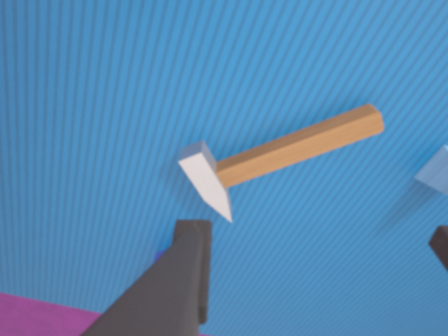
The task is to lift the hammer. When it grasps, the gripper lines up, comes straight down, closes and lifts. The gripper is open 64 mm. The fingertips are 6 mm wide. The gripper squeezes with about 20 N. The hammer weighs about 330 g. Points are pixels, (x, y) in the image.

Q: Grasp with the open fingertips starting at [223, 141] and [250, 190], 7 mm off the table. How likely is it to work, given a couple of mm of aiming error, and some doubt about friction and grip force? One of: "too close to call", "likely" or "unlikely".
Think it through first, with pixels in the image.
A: Way in: clear.
The fingers overlap it by 10 mm from their tips.
Width at the pads: 20 mm
Once gripped, the pads press on it head-on.
Weight: about 330 g
Center of mass: [216, 175], 22 mm horizontally from the middle of where it's gripped
The pads can hold that.
Answer: likely
